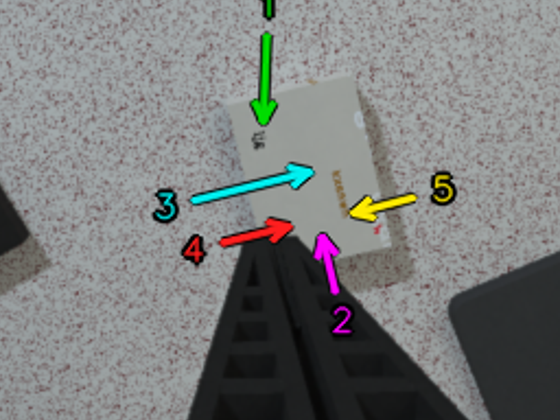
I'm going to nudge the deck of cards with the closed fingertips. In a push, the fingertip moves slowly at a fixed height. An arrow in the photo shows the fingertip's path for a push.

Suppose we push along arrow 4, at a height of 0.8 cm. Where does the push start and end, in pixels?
From [223, 242] to [288, 226]

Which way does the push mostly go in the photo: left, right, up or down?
right

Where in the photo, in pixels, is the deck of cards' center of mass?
[307, 171]

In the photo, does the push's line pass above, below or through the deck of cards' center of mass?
Below it

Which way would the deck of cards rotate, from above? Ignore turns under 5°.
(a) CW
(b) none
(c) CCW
c
